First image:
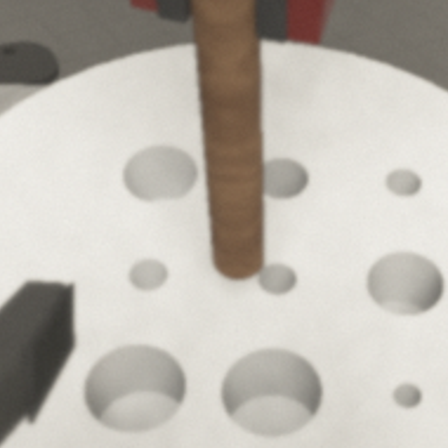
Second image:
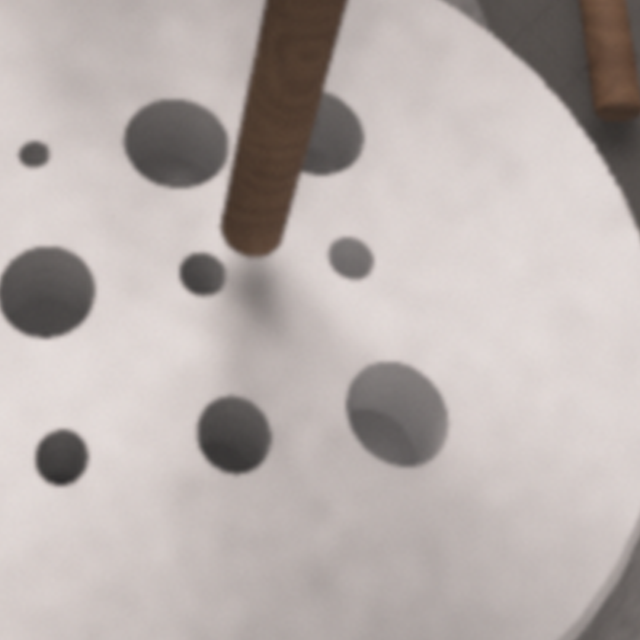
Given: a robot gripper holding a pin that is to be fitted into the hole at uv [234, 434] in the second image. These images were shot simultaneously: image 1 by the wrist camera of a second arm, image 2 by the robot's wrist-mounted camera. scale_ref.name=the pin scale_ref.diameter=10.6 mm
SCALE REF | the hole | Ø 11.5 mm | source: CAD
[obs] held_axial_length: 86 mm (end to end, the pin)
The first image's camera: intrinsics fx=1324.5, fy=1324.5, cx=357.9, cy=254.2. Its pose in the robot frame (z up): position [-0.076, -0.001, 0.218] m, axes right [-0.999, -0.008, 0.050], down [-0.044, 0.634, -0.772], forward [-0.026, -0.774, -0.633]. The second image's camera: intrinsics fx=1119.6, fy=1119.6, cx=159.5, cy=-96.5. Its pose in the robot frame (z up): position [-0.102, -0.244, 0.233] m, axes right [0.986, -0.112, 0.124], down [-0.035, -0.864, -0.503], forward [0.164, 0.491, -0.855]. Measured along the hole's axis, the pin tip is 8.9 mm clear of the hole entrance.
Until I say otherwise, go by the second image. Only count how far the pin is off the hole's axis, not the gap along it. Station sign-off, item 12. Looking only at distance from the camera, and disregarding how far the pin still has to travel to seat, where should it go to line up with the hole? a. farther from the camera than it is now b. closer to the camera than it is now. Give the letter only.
b

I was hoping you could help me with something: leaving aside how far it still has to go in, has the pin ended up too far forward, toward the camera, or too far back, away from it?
back

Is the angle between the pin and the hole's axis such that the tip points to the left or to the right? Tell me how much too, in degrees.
right, 1°

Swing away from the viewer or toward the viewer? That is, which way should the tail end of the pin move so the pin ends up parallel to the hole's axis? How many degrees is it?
toward, 3°
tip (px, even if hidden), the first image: (238, 260)
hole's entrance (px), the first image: (282, 178)
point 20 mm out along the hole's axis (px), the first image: (282, 116)
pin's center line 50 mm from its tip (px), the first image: (230, 99)
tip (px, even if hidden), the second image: (251, 232)
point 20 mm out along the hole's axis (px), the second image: (253, 378)
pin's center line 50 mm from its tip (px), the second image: (300, 26)
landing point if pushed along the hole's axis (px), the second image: (243, 258)
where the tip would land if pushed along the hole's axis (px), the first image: (239, 285)
